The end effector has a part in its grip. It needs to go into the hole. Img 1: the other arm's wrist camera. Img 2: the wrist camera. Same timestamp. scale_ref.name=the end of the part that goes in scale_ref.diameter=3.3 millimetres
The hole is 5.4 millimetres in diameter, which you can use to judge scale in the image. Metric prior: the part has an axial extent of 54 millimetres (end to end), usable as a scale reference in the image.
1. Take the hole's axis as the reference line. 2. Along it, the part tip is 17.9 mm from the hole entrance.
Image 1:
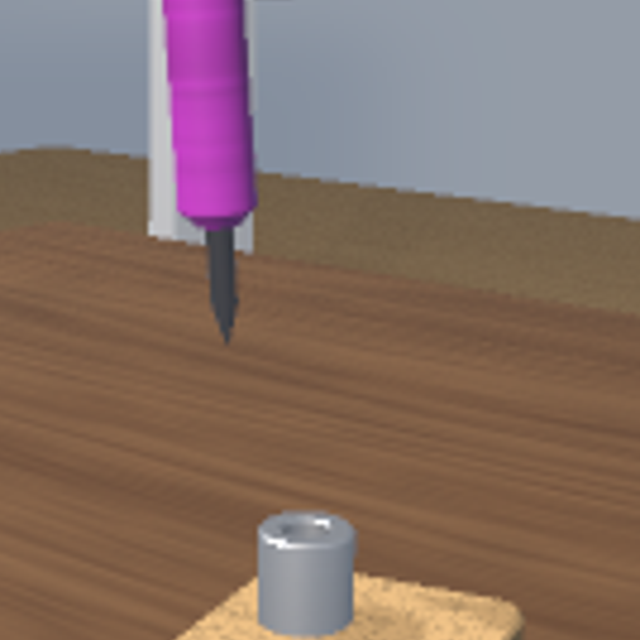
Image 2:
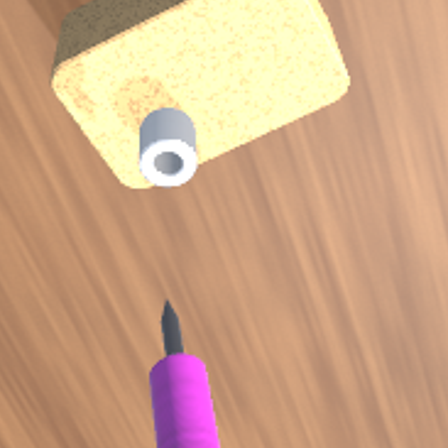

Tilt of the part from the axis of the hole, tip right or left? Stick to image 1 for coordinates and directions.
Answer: Right
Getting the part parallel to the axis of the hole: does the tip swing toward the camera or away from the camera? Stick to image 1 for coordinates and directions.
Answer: Toward
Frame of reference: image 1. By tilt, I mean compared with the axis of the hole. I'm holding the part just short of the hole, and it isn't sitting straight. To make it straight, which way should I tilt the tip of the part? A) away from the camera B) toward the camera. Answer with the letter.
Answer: B
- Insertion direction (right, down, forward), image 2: [-0.04, -0.47, 0.88]
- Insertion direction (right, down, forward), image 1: [-0.02, 0.99, 0.13]
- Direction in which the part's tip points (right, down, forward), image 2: [-0.14, -0.47, 0.87]
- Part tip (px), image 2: (166, 300)
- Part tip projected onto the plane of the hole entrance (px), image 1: (226, 484)
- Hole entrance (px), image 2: (168, 164)
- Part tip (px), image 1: (227, 343)
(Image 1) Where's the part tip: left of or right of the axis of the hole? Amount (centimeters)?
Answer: Left, 1.0 cm
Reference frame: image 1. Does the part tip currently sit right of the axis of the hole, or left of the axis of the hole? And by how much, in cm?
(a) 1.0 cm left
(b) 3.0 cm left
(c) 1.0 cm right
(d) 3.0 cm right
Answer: a
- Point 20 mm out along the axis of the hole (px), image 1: (310, 358)
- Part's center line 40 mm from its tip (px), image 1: (204, 7)
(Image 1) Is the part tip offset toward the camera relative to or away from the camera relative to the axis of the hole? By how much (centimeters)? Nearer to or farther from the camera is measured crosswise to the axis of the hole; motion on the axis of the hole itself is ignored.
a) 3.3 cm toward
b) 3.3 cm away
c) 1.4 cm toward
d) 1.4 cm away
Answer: d
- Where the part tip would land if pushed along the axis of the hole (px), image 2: (166, 234)
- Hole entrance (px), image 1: (306, 527)
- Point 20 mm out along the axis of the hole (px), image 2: (168, 235)
